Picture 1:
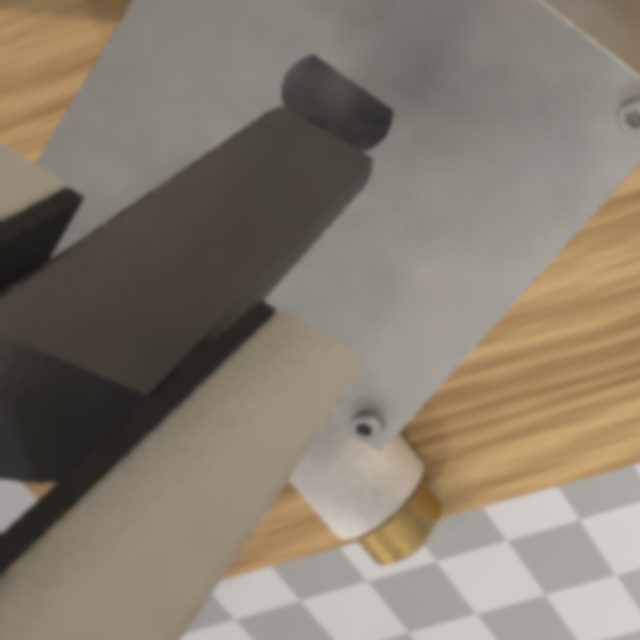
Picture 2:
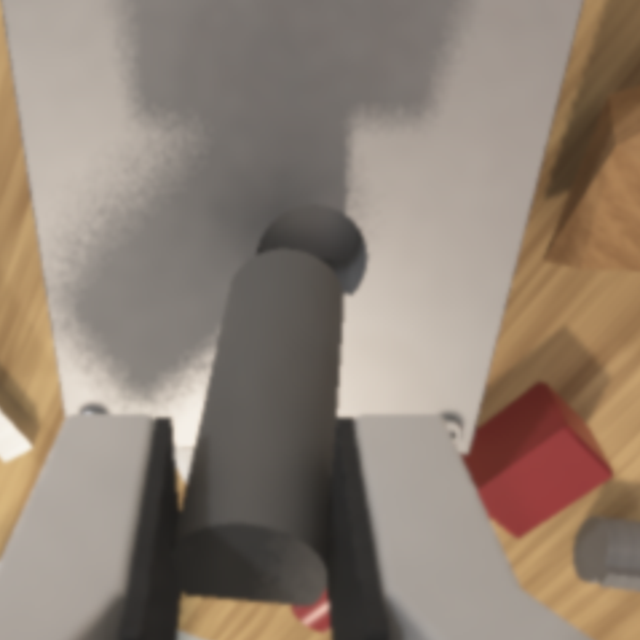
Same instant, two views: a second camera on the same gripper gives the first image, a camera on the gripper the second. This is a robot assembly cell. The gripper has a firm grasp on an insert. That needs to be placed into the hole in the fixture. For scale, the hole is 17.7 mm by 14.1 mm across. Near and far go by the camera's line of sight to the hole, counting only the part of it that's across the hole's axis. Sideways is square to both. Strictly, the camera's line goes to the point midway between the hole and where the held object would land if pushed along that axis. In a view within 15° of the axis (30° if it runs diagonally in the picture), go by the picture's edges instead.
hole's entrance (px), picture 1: [337, 104]
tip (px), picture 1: [309, 157]
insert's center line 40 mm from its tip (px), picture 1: [112, 330]
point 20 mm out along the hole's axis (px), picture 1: [246, 163]
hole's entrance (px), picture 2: [311, 262]
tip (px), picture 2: [286, 302]
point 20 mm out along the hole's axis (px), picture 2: [319, 321]
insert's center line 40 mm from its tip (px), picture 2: [256, 508]
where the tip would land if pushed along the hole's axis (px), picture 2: [283, 264]
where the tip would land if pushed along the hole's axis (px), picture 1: [363, 119]
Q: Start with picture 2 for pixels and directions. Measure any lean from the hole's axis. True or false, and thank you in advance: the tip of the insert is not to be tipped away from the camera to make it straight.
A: False
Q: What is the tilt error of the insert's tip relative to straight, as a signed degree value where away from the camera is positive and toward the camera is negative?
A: -8°
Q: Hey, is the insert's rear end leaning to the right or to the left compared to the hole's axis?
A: left
